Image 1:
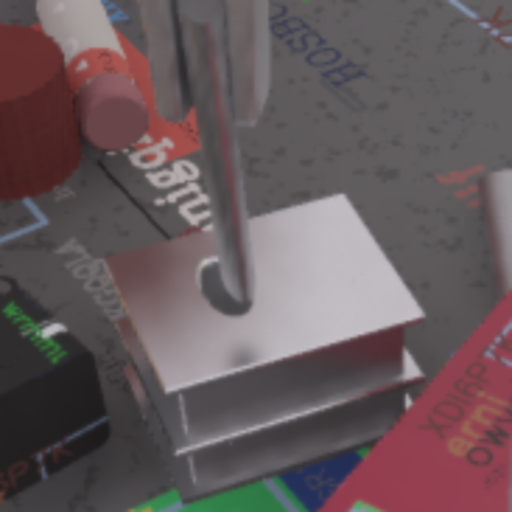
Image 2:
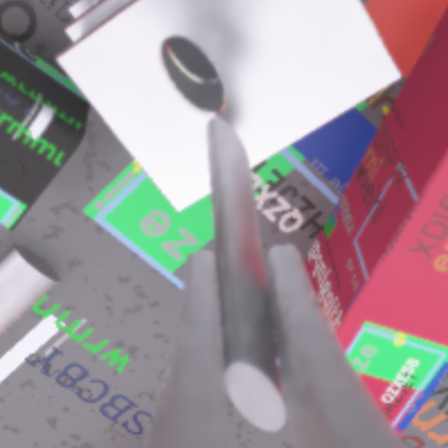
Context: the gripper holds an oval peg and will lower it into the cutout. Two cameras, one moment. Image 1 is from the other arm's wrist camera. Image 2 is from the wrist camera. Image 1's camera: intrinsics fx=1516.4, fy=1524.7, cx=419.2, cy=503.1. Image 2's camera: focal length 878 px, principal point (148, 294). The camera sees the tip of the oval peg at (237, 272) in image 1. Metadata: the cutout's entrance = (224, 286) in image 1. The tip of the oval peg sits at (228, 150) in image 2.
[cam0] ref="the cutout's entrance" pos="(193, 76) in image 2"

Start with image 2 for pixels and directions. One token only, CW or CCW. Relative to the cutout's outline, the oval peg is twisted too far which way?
CW

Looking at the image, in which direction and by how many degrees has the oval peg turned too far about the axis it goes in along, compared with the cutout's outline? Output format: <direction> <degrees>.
clockwise 9

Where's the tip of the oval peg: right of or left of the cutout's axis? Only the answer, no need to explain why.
Right

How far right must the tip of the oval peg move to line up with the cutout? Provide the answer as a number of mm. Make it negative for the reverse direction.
-5

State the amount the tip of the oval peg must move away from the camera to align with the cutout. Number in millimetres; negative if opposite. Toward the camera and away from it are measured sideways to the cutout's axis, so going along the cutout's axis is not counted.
-10

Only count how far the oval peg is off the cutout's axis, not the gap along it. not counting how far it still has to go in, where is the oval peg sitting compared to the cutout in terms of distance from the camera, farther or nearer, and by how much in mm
farther, 10 mm

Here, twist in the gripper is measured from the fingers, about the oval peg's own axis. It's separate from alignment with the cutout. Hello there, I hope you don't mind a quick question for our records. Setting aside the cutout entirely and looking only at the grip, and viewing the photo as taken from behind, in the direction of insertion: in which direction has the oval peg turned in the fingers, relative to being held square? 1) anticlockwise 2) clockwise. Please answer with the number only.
1

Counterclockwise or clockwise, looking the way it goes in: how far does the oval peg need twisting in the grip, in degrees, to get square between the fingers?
clockwise, 21 degrees

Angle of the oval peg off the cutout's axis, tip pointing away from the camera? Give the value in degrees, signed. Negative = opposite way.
-7

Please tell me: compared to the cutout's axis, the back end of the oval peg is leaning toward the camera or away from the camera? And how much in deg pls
Away, 7 deg
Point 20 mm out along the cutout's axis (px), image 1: (214, 201)
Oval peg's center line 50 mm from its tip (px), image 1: (204, 46)
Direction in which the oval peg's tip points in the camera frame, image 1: [0.01, 0.57, 0.82]
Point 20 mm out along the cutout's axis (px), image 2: (196, 121)
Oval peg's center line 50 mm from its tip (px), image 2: (250, 345)
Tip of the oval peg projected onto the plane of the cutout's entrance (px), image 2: (224, 122)
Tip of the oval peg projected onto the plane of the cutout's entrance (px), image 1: (243, 322)

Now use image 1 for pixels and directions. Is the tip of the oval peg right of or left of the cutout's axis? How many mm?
Right, 3 mm

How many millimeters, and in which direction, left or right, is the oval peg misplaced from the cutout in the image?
3 mm, right
